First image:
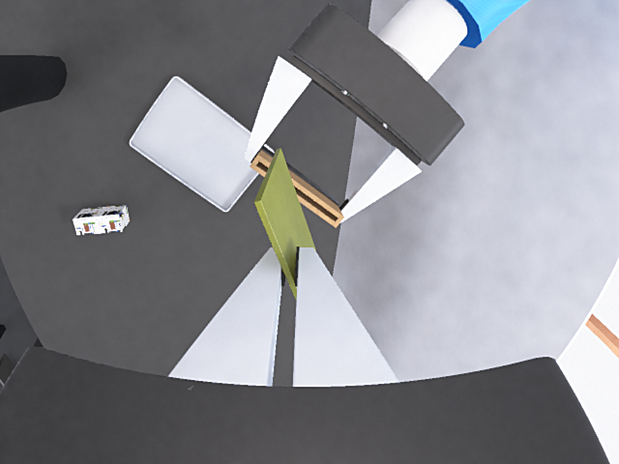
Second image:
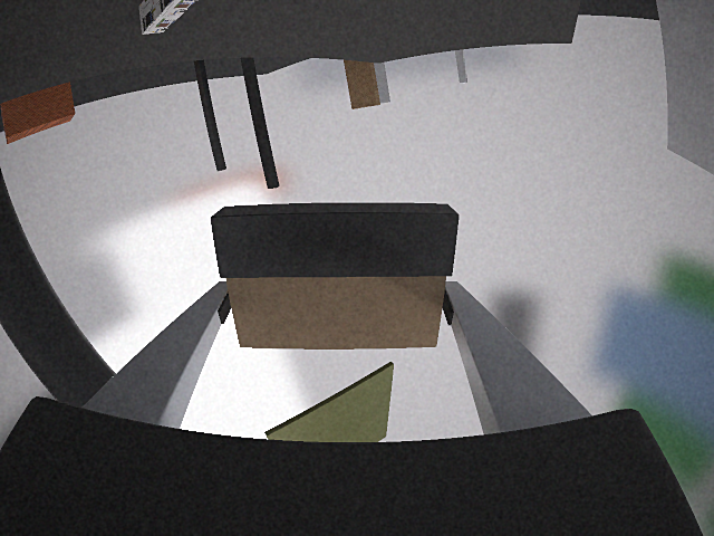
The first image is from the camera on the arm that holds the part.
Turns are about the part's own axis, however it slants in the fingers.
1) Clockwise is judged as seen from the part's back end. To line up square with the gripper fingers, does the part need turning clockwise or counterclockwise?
clockwise
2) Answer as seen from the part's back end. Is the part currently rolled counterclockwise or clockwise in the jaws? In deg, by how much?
17° counterclockwise
